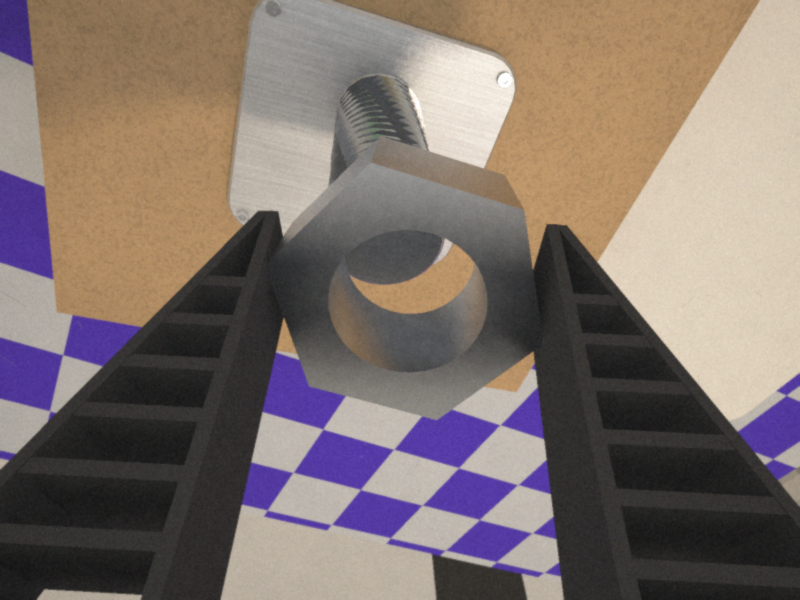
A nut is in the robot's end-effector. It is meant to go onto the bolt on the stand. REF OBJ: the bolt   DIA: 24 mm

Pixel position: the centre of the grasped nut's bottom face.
(410, 255)
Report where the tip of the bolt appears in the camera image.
(385, 238)
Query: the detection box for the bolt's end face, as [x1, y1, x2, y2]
[328, 187, 442, 283]
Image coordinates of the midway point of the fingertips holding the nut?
(410, 254)
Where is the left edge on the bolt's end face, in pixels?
(329, 243)
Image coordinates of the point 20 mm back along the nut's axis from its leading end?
(407, 304)
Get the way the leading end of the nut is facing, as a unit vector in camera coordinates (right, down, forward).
[0.03, -0.44, 0.90]
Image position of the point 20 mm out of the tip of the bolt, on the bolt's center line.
(389, 304)
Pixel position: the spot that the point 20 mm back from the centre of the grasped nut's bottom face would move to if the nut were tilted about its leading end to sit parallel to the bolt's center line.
(418, 327)
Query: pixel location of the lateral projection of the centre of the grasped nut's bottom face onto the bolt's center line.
(386, 253)
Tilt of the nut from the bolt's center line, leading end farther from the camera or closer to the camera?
farther
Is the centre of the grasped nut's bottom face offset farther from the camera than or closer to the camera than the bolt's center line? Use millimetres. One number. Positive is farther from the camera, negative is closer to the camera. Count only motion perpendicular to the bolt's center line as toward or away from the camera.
1
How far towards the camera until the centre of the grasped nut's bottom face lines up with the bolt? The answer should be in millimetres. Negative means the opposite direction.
1
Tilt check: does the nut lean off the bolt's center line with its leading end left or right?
right
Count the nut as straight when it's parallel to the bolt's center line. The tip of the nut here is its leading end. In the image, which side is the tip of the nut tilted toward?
Right
